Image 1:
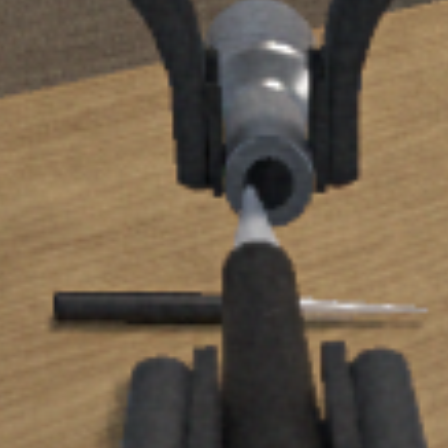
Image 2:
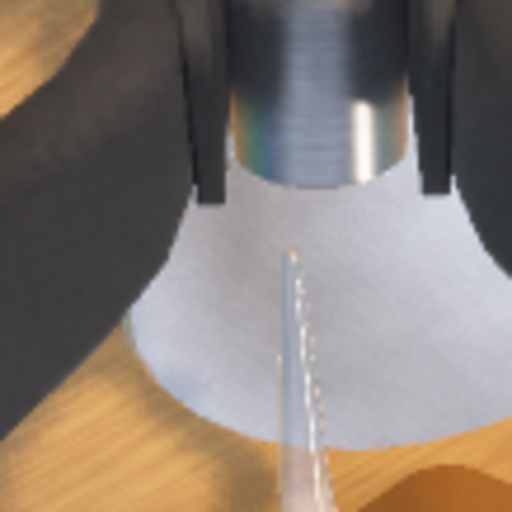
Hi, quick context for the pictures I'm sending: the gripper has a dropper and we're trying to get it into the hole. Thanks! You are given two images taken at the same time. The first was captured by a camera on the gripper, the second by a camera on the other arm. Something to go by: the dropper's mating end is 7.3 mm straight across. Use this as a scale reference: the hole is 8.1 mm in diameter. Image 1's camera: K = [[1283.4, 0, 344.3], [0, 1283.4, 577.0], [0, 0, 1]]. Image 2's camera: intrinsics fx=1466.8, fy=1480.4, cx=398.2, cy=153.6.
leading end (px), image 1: [250, 191]
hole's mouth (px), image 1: [268, 183]
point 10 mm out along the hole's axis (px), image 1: [269, 198]
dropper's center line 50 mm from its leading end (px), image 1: [259, 289]
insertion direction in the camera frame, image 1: [-0.07, -0.50, 0.87]
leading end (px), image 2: [290, 250]
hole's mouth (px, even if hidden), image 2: [320, 147]
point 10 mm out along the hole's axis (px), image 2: [323, 250]
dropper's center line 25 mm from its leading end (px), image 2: [305, 478]
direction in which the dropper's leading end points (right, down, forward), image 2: [-0.02, -0.88, -0.48]
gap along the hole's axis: 9 mm
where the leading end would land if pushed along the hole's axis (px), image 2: [285, 154]
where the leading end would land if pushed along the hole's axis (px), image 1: [250, 177]

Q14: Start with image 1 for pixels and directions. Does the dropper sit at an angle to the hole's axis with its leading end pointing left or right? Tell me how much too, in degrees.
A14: left, 1°

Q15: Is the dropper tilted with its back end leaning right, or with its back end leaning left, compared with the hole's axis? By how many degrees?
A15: right, 1°

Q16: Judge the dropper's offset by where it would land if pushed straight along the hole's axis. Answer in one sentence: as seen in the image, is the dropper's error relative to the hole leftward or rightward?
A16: Its error is leftward.

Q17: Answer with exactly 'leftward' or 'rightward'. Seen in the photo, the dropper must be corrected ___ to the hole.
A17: rightward

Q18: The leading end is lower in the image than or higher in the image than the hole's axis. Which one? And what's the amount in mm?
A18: higher, 1 mm

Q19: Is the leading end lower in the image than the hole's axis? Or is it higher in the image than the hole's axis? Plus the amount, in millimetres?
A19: higher, 1 mm

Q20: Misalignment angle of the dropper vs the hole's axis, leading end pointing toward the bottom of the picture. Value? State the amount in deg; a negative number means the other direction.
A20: 0

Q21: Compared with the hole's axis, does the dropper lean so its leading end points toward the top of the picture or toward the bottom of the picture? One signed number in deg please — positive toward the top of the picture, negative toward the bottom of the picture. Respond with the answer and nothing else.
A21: 0
